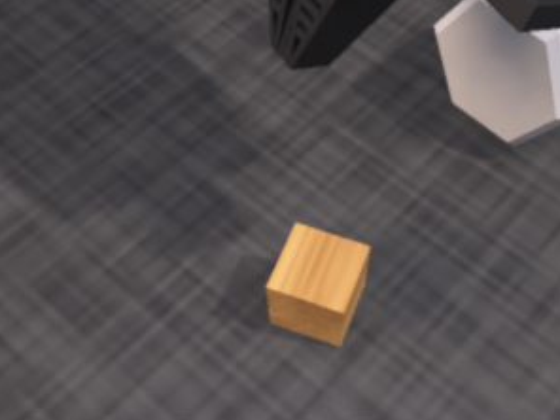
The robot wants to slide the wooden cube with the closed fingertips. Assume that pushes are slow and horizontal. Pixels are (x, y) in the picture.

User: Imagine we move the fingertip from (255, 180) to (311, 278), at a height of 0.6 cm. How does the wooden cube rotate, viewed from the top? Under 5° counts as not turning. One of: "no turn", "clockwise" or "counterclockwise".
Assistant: no turn
